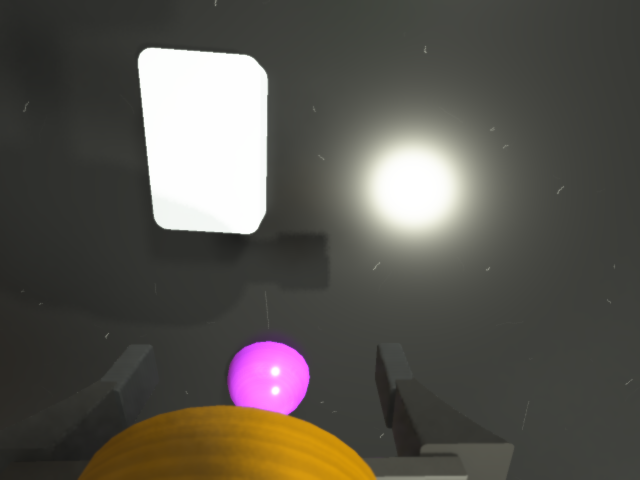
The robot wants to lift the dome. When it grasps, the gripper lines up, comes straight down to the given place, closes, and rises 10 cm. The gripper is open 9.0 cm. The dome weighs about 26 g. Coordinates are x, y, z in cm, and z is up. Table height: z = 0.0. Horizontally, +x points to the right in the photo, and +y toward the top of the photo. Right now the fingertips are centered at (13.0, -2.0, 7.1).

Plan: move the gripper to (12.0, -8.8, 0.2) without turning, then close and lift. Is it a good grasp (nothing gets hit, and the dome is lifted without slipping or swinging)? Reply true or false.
true

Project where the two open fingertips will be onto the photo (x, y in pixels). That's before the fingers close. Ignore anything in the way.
(203, 375) and (337, 374)

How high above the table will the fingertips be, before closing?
0.2 cm

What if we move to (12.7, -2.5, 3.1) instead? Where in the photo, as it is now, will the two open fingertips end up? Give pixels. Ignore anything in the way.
(185, 319) and (355, 318)

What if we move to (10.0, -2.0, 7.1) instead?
(83, 364) and (303, 362)

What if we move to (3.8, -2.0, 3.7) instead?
(2, 319) and (182, 318)
